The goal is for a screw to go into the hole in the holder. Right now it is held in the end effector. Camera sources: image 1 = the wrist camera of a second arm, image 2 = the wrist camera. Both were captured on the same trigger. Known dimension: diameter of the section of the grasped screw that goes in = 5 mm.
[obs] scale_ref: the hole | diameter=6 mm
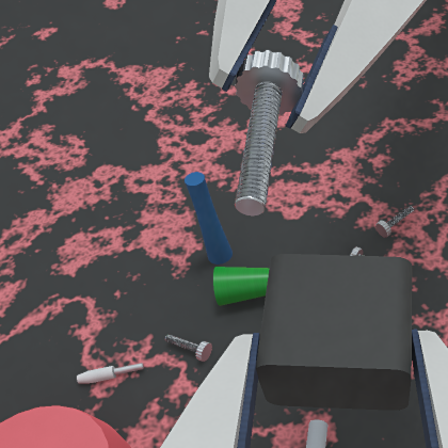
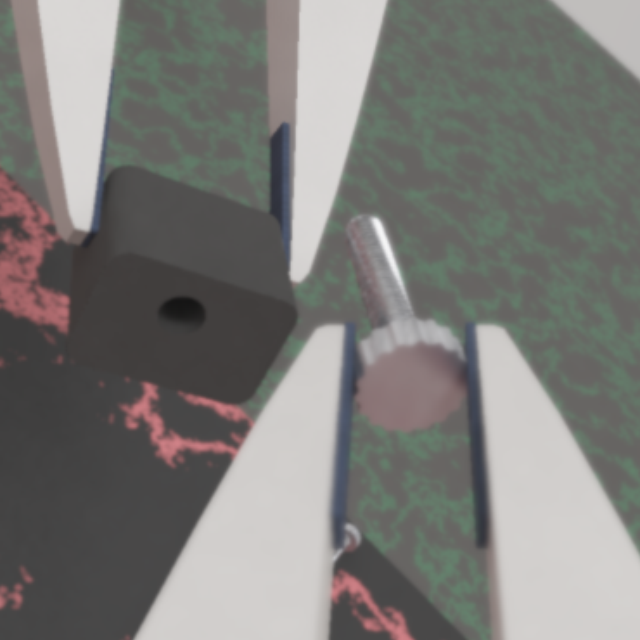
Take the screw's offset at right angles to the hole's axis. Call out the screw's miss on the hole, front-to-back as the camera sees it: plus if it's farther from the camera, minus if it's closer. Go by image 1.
-17 mm

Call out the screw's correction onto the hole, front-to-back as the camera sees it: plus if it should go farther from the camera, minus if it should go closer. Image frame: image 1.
+17 mm

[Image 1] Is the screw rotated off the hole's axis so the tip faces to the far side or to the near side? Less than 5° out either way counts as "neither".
neither

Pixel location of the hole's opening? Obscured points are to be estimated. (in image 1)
(349, 275)

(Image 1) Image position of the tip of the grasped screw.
(249, 207)

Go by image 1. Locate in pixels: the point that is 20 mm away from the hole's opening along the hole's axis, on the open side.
(354, 188)

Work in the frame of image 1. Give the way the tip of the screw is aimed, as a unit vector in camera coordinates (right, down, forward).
[-0.06, 0.85, -0.53]

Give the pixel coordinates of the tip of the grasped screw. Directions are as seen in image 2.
(363, 231)

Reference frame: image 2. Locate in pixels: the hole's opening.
(181, 315)

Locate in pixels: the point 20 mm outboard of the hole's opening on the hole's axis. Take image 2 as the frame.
(189, 425)

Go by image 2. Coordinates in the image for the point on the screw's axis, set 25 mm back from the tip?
(404, 360)

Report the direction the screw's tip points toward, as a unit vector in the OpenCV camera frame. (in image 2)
[-0.21, -0.56, 0.80]

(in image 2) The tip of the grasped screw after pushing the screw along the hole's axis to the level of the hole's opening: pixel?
(362, 230)

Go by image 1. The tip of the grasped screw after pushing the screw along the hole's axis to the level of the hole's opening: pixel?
(249, 208)
